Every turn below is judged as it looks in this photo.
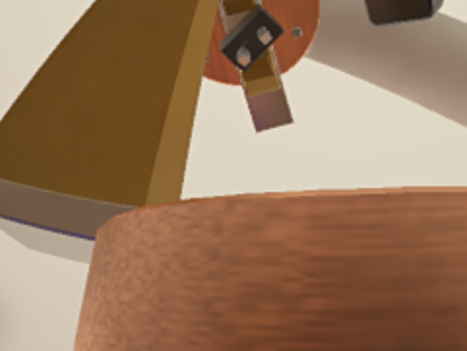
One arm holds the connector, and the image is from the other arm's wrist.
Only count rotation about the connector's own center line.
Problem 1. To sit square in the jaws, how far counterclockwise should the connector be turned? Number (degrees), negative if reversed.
-31
